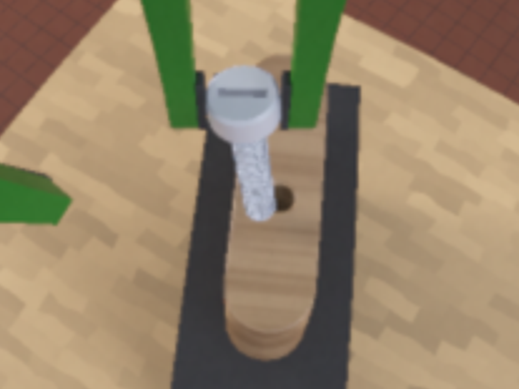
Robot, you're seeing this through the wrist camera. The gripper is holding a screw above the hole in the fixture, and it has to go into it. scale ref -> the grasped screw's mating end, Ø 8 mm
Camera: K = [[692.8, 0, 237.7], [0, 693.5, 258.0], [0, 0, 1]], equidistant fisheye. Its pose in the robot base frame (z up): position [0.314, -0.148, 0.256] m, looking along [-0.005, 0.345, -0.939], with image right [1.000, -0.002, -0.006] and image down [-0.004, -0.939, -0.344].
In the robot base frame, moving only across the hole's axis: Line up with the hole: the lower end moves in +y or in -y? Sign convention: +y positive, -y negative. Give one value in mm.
5

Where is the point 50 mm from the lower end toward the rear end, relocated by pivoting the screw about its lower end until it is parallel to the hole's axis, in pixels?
(265, 105)

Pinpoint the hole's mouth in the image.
(279, 196)

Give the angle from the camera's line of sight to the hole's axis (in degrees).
25°

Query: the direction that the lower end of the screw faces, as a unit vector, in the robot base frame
[0.09, -0.04, -0.99]

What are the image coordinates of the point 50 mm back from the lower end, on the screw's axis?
(242, 97)

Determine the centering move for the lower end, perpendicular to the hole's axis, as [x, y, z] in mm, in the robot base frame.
[5.5, 5.2, 0.0]

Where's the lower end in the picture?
(260, 208)

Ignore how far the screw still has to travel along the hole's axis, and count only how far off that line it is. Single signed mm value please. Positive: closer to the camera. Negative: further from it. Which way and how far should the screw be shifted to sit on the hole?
-6

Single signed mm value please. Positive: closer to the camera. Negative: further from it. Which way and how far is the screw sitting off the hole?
6

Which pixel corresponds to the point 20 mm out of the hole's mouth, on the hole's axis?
(283, 162)

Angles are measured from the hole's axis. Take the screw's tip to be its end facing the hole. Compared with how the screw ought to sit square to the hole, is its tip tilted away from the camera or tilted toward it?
Toward it

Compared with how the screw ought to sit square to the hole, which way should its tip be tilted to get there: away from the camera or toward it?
Away from the camera

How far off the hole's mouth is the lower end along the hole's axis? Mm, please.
4 mm

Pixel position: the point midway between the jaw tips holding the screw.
(243, 121)

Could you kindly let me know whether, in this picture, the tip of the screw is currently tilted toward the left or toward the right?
The tip is tilted toward the right.

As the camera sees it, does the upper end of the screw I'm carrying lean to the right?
No

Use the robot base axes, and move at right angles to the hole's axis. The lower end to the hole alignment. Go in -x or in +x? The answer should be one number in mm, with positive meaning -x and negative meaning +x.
-6

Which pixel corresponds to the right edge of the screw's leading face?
(274, 208)

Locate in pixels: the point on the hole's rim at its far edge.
(280, 183)

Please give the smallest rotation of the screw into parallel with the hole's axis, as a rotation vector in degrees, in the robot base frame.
[2, 5, 0]

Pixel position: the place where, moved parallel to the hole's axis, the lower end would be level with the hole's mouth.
(259, 214)
